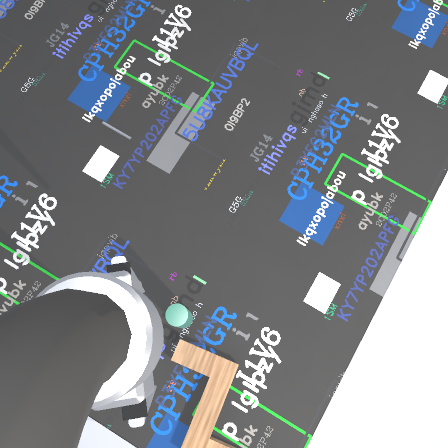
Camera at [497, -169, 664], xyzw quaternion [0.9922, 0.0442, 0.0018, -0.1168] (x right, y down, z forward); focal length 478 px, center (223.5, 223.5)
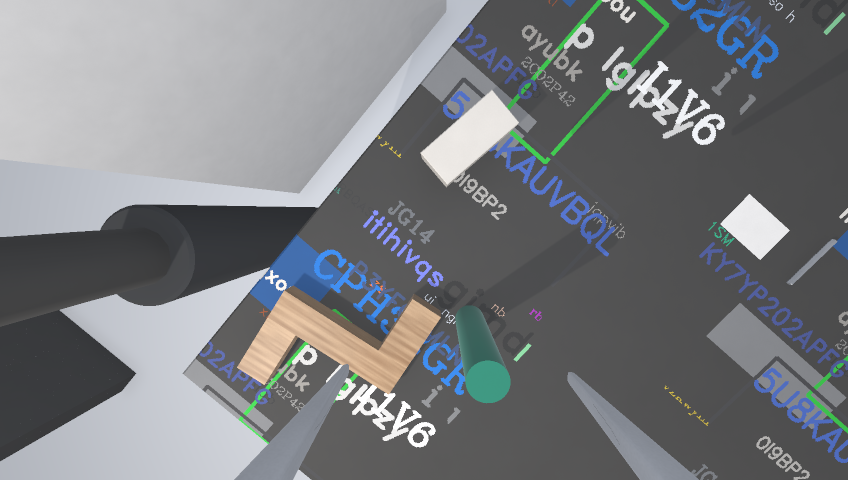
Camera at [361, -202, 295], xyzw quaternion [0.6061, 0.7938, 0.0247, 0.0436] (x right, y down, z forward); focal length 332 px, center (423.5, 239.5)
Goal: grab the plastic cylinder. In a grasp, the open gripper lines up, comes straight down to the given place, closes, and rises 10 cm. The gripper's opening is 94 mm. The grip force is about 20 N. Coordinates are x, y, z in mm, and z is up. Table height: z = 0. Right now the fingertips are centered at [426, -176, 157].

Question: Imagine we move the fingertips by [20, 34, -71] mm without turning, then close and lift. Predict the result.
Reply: It's held firmly, and lifts cleanly.

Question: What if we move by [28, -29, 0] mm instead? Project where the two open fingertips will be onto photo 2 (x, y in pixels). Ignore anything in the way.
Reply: [272, 410] and [483, 418]

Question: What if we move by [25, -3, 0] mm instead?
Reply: [328, 419] and [543, 428]

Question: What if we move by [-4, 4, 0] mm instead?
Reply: [360, 363] and [580, 371]

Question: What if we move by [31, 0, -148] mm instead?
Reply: [384, 321] and [490, 324]
